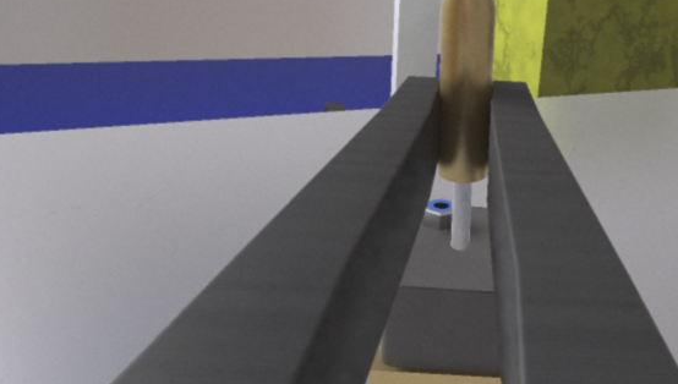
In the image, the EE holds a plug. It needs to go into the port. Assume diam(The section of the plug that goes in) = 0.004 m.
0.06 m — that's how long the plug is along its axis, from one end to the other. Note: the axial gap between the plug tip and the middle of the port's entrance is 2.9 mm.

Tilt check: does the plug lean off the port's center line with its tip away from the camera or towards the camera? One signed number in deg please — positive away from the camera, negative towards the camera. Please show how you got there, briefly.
If it were straight, the plug would be seen about 62° from end-on
It's seen about 58° from end-on
Its top leans 62 - 58 = 4° towards the camera, so its tip points away from the camera
Final answer: 4

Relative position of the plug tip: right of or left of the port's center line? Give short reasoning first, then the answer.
Tip at (460, 247), port at (441, 205)
Gap along the axis ≈ 2.9 mm
Pushed straight in, it lands at (459, 259)
Its miss has a component of 21.4 px right
Scale that way ≈ 4.16 px/mm
Offset = 21.4 / 4.16 = 5.1 mm
Final answer: right

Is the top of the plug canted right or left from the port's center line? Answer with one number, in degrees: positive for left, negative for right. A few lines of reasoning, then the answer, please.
Tip at (460, 247)
50 mm back along its center line: (468, 21)
If it were straight, that would be at (477, 19)
The difference has a component of 8.9 px left
At about 5.12 px/mm, that's 8.9 / 5.12 = 1.7 mm
Its top leans asin(1.7 / 50) = 2° that way, so its tip points right
Final answer: 2

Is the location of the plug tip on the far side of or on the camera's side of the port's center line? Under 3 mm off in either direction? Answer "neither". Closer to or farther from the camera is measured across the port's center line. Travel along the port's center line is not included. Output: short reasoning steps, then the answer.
Tip at (460, 247), port at (441, 205)
Gap along the axis ≈ 2.9 mm
Pushed straight in, it lands at (459, 259)
Its miss has a component of 52.0 px towards the camera
Scale that way ≈ 1.92 px/mm
Offset = 52.0 / 1.92 = 27.1 mm
Final answer: camera's side
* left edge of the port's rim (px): (433, 205)
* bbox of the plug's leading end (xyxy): [453, 244, 466, 250]
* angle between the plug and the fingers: 92°
